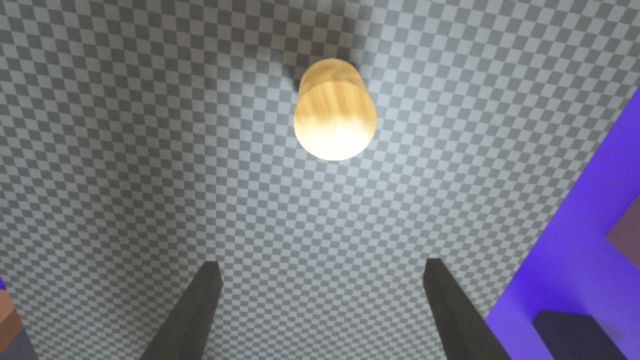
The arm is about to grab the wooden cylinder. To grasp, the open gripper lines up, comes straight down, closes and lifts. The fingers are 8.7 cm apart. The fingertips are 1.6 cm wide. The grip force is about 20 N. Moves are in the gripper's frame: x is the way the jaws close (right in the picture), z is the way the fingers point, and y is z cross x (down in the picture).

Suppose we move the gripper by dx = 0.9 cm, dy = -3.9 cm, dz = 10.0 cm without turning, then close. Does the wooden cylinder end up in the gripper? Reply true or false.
true

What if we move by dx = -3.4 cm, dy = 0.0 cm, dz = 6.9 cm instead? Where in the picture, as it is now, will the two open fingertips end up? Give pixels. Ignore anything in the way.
[193, 187] and [336, 185]

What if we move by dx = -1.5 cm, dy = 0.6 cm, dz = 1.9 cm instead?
[201, 252] and [380, 250]
